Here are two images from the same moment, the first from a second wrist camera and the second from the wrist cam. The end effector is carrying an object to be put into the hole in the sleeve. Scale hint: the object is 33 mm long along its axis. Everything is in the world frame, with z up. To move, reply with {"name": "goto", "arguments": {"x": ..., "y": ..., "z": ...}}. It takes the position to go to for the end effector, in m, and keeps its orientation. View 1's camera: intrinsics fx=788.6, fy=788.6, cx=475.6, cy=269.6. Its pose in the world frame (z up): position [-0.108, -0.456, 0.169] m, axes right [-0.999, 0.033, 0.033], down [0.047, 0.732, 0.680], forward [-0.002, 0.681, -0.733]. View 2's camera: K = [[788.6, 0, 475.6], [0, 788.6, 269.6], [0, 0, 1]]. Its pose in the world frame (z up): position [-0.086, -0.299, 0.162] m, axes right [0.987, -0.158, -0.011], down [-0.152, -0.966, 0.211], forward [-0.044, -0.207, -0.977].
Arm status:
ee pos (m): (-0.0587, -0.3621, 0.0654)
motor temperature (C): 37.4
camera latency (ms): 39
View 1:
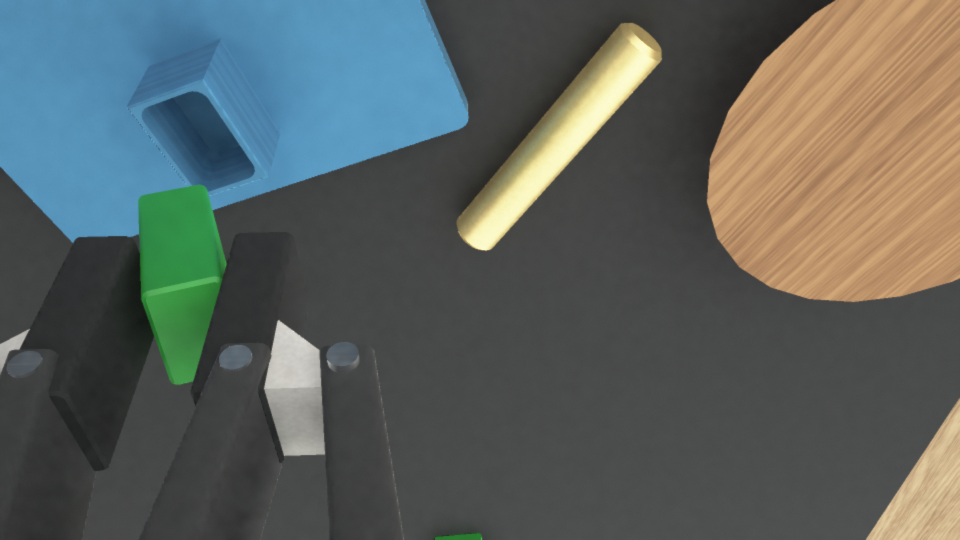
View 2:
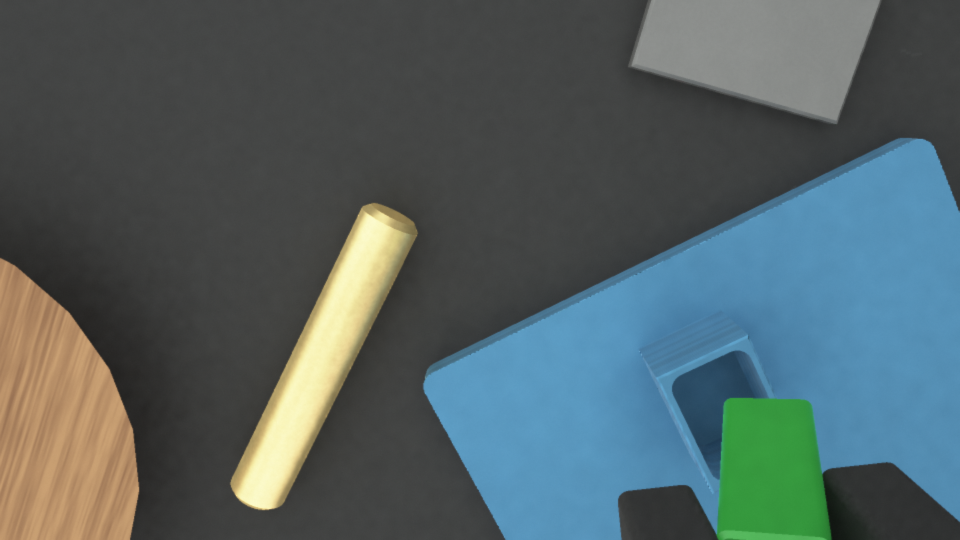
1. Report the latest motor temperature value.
37.4 C
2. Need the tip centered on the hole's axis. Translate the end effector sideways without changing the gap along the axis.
{"name": "goto", "arguments": {"x": -0.0575, "y": -0.3664, "z": 0.0654}}
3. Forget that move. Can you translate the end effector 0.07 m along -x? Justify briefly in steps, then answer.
Now at (-0.0587, -0.3621, 0.0654)
Move by (-0.0700, 0.0000, 0.0000)
x: -0.0587 - 0.0700 = -0.1287
y: -0.3621 + 0.0000 = -0.3621
z: 0.0654 + 0.0000 = 0.0654
Answer: {"name": "goto", "arguments": {"x": -0.1287, "y": -0.3621, "z": 0.0654}}
